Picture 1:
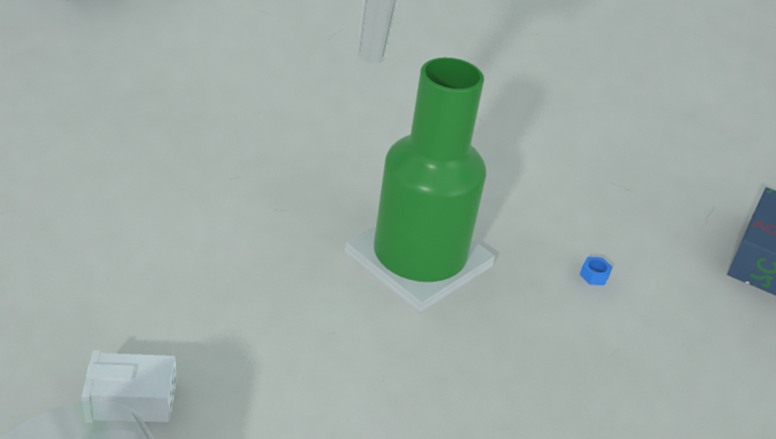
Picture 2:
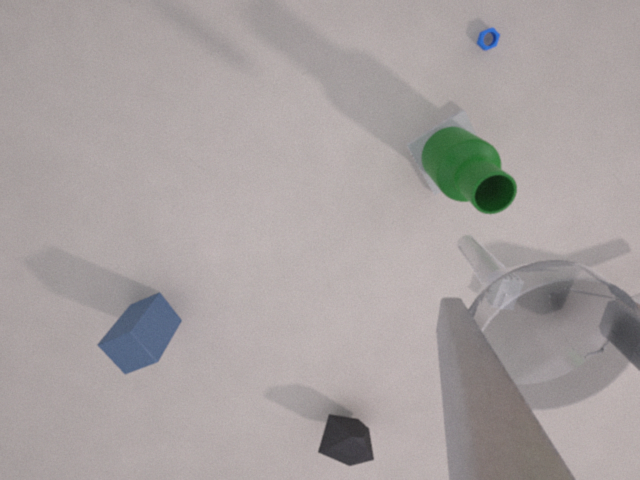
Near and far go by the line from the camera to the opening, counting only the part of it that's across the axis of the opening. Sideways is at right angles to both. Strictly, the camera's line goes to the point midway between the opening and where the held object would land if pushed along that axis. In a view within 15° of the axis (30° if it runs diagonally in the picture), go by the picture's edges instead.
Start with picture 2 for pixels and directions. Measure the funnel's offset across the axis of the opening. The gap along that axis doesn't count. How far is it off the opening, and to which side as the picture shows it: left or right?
23.0 mm to the left
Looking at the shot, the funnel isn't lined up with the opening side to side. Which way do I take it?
Right
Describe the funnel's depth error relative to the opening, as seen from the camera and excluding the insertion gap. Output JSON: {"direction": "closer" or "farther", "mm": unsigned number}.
{"direction": "farther", "mm": 10.8}
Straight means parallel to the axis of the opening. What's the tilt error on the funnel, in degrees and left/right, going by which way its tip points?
3° left
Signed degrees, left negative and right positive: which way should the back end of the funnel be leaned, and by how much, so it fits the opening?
-3°
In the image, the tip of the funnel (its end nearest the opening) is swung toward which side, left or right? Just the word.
left
